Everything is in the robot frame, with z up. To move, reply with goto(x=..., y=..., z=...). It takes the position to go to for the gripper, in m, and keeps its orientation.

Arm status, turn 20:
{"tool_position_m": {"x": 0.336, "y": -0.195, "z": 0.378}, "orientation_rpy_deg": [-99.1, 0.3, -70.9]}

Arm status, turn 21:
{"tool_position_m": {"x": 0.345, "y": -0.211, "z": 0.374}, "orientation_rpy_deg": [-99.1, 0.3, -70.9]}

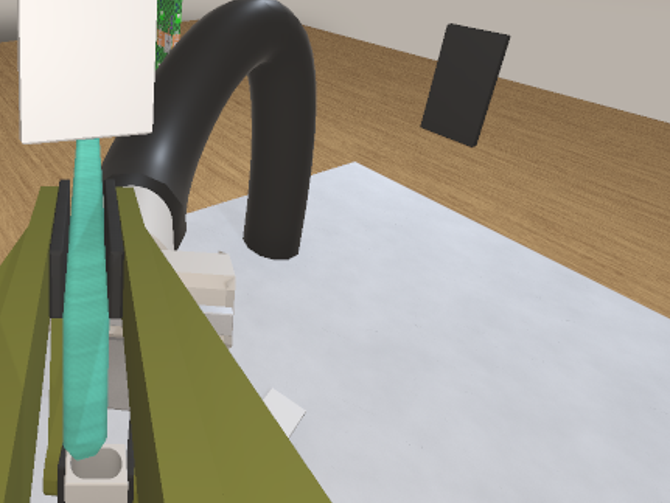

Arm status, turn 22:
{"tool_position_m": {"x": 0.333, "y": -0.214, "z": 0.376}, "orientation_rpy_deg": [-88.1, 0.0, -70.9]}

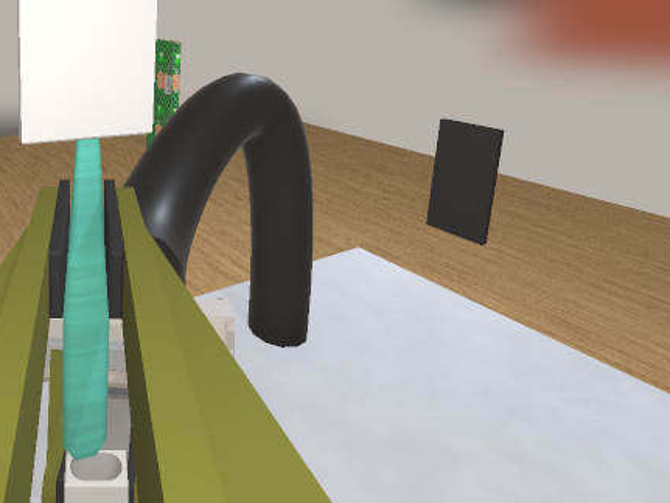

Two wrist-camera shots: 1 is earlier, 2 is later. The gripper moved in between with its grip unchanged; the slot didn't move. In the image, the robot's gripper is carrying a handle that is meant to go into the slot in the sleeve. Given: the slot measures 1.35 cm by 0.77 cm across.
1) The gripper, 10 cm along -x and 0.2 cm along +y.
goto(x=0.233, y=-0.212, z=0.376)
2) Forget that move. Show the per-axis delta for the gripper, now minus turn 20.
{"x": -0.003, "y": -0.019, "z": -0.002}
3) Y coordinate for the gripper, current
-0.214
